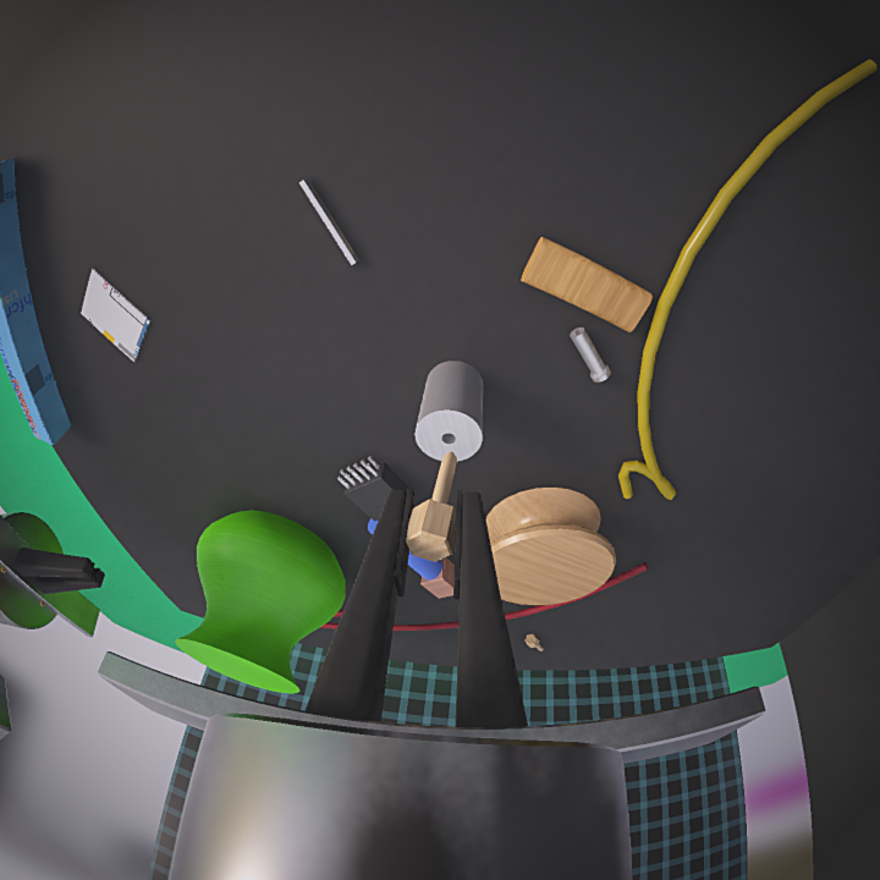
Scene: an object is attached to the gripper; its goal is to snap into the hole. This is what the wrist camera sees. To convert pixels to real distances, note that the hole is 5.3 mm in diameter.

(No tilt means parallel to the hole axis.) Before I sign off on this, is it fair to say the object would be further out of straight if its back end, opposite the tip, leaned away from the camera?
No
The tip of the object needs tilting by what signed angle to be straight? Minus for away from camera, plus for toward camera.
+2°
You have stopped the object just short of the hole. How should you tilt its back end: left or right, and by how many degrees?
Right, 5°
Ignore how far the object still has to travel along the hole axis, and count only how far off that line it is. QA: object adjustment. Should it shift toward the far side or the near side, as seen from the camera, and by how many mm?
Far side, 18.1 mm
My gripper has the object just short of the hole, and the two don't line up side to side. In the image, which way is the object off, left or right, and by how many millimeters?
Right, 1.4 mm
